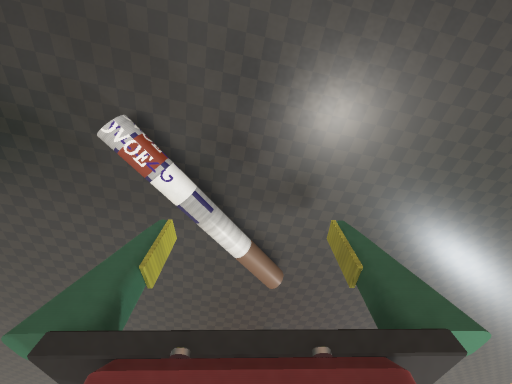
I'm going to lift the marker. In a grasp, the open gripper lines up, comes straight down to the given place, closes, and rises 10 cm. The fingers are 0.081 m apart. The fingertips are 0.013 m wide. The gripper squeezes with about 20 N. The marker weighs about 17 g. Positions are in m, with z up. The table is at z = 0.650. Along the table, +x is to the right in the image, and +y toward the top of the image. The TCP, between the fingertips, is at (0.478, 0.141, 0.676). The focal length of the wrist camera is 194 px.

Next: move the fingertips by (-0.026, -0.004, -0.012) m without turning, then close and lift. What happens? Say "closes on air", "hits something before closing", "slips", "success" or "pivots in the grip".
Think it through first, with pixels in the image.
Open fingertips: (139, 220) and (276, 220)
Their height above the table: 0.013 m
Way in: clear.
The fingers overlap it by 0.003 m from their tips.
They meet a corner or a slope.
That's too steep for friction to hold.
Answer: slips

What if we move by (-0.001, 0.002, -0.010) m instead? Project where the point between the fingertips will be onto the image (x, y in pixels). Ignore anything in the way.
(250, 215)

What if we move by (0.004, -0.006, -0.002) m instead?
(259, 235)
